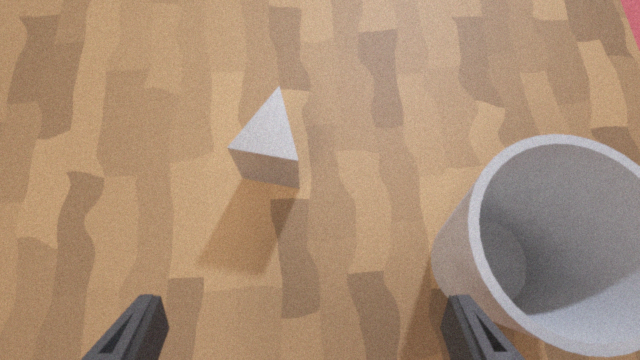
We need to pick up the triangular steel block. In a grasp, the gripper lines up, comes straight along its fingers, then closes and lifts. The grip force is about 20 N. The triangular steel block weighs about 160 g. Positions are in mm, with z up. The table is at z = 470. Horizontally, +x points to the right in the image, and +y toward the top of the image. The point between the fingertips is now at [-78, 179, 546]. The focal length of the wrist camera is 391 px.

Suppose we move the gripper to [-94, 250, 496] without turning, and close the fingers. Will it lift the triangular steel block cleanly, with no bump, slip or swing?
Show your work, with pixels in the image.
Open fingertips: [188, 147] and [361, 149]
Their height above the table: 26 mm
Way in: clear.
The fingers overlap it by 18 mm from their tips.
Width at the pads: 30 mm
Once gripped, the pads press on it head-on.
Weight: about 160 g
Center of mass: [272, 148]
The pads can hold that.
Answer: Yes

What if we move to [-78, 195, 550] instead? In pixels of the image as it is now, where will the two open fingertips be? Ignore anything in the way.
[168, 253] and [442, 254]
